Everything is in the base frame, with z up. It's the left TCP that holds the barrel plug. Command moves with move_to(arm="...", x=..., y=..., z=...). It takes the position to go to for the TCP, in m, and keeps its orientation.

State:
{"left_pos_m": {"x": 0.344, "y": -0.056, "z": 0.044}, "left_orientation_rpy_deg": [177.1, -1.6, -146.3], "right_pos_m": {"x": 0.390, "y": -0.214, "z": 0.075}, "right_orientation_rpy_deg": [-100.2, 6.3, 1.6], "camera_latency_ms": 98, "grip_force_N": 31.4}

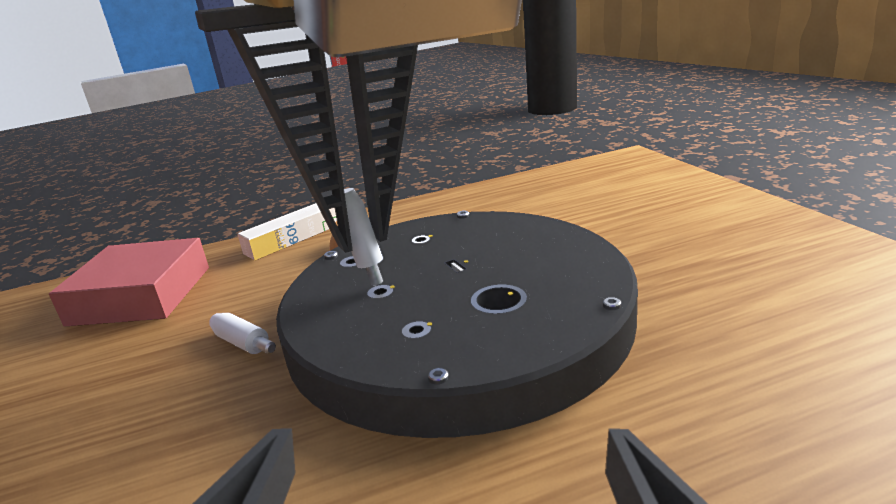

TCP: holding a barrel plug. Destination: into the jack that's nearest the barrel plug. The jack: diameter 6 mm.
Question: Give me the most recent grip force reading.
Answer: 31.4 N
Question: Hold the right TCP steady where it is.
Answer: move_to(arm="right", x=0.390, y=-0.214, z=0.075)
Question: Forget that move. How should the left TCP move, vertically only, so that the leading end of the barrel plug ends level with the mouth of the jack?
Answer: move_to(arm="left", x=0.344, y=-0.056, z=0.041)
